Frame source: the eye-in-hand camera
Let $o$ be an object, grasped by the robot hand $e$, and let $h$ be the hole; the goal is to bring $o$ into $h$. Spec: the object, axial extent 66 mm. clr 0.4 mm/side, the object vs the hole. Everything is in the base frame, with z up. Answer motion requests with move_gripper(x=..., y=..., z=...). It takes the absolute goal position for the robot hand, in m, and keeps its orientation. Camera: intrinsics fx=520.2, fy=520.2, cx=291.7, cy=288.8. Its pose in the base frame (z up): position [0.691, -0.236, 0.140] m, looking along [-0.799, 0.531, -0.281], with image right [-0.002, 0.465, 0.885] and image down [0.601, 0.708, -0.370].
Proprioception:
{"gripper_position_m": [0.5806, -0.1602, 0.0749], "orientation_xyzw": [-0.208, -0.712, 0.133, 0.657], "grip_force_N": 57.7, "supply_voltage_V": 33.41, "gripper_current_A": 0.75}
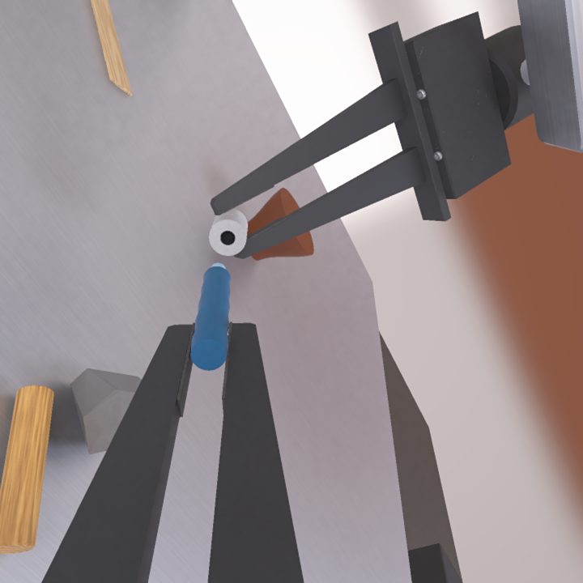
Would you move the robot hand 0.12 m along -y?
move_gripper(x=0.5806, y=-0.2802, z=0.0749)
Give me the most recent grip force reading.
57.7 N
